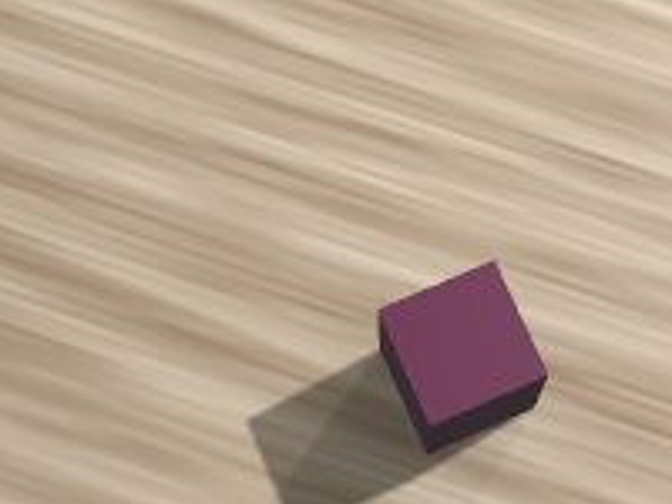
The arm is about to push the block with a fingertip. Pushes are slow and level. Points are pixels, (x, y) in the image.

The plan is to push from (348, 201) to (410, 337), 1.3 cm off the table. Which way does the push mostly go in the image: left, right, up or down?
down

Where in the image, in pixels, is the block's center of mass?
(459, 361)

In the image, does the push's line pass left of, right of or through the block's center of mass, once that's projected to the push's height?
Left of it

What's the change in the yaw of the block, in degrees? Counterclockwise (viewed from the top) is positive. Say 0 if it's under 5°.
23
